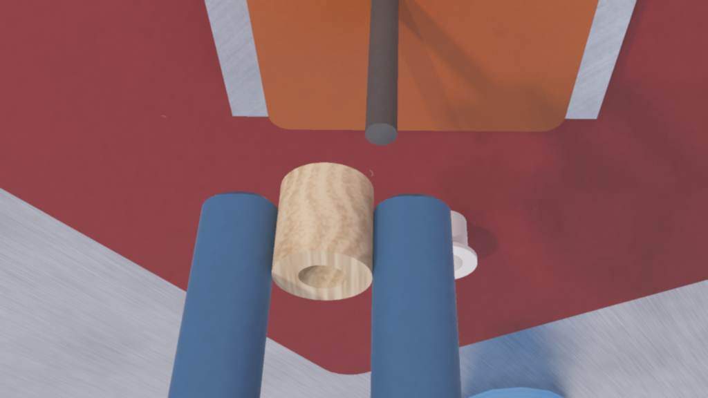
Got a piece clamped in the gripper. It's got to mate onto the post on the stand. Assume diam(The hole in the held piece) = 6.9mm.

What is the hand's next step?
Swing the piece's back end 2 deg toward the camera, pivoting on its leading end. Move the piece 8.7 mm right and 12.8 mm away from the camera. Then slide it straight on.
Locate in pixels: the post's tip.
(381, 134)
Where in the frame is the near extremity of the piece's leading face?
(327, 161)
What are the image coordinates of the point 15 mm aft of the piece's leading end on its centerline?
(322, 274)
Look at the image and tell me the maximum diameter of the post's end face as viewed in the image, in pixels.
32 px
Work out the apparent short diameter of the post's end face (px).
22 px
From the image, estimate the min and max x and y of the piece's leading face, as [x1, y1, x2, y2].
[281, 161, 373, 215]
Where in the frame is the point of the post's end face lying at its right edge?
(397, 135)
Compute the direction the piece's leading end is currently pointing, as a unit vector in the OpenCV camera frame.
[0.03, -0.82, 0.57]
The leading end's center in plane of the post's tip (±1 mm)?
no
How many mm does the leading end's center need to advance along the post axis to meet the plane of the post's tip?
23.9 mm
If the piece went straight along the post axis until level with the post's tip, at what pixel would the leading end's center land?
(336, 82)
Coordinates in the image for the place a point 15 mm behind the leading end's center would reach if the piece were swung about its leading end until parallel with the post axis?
(320, 272)
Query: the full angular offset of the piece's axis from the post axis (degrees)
2 deg
